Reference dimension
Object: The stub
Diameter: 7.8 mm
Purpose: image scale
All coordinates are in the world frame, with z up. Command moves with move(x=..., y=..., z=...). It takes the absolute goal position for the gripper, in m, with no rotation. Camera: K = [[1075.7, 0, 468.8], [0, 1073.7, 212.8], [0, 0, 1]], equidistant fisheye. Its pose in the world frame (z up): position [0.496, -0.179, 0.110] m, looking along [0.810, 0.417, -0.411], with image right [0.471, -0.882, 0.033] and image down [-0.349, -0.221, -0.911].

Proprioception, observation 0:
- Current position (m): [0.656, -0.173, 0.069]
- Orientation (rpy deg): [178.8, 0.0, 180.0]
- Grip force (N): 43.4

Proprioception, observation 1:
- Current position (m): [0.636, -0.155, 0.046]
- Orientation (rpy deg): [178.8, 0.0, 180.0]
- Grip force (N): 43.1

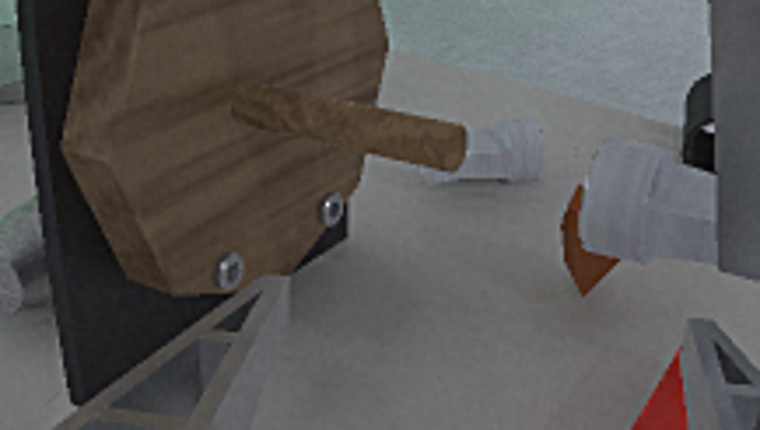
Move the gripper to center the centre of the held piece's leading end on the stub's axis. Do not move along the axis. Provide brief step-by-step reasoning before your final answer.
Now at [0.636, -0.155, 0.046]
Move by [0.001, 0.000, 0.002]
x: 0.636 + 0.001 = 0.637
y: -0.155 + 0.000 = -0.155
z: 0.046 + 0.002 = 0.048
=> move(x=0.637, y=-0.155, z=0.048)
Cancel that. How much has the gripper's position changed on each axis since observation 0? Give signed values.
[-0.020, 0.018, -0.023]
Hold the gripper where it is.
move(x=0.636, y=-0.155, z=0.046)
